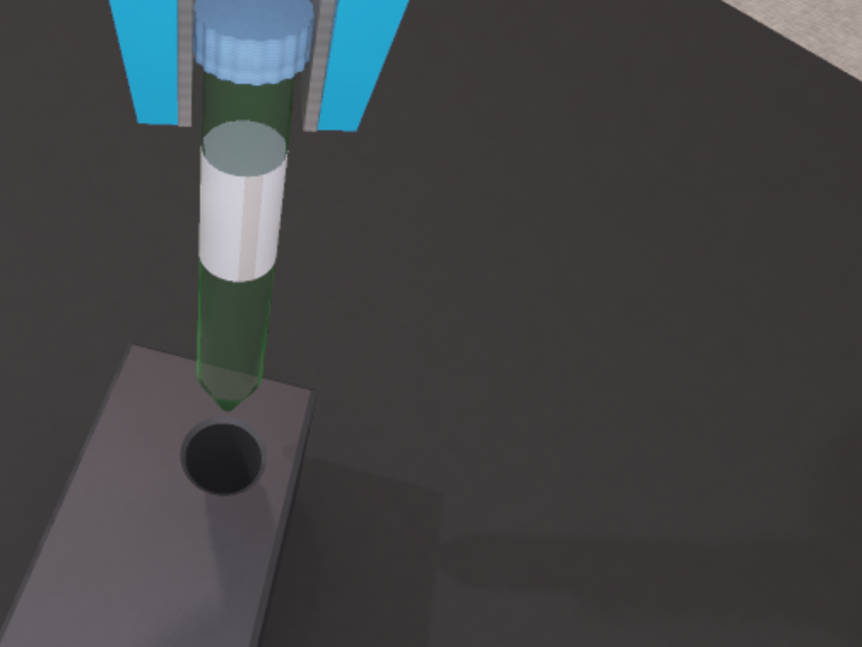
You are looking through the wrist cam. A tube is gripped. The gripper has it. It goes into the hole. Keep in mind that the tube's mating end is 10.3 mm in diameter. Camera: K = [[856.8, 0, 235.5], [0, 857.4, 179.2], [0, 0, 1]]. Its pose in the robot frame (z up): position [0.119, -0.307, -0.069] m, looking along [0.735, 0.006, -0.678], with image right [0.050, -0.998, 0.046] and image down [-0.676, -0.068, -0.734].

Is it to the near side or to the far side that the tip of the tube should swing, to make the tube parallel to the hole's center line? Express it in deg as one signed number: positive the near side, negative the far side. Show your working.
If it were straight, the tube would be seen about 33° from end-on
It's seen about 33° from end-on
Its rear end leans 33 - 33 = 0°
Final answer: 0

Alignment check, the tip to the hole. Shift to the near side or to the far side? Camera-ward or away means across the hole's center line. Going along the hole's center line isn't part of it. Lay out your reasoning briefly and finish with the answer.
Tip at [227, 404], hole at [223, 454]
Gap along the axis ≈ 13.9 mm
Pushed straight in, it lands at [224, 448]
Its miss has a component of 6.0 px to the far side
Scale that way ≈ 5.23 px/mm
Offset = 6.0 / 5.23 = 1.1 mm
Final answer: near side

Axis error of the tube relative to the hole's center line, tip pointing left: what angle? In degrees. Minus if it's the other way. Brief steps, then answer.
Tip at [227, 404]
50 mm back along its center line: [242, 180]
If it were straight, that would be at [243, 181]
The difference has a component of 1.1 px left
At about 8.03 px/mm, that's 1.1 / 8.03 = 0.1 mm
Its rear end leans asin(0.1 / 50) = 0° that way
Final answer: 0

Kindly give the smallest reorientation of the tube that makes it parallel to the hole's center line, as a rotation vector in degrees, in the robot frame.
[0, 0, 0]

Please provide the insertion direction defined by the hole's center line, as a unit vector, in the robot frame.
[0.00, 0.00, -1.00]

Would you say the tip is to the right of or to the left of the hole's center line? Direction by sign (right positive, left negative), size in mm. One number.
0.0

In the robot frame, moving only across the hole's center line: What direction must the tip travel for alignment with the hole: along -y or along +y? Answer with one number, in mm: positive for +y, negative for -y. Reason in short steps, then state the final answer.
Move right ≈ 0.0 mm, along [0.00, -1.00, 0.00]
Move to the far side ≈ -1.1 mm, along [1.00, 0.00, 0.00]
y: 0.0 × -1.0 + -1.1 × 0.0 = 0.0 mm
Final answer: 0.0

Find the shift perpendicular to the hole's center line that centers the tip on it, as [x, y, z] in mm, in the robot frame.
[-1.1, 0.0, 0.0]
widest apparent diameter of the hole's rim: 77 px
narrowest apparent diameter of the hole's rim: 70 px
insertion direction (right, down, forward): [-0.05, 0.73, 0.68]
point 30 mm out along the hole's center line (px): [231, 351]
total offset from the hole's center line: 1.1 mm
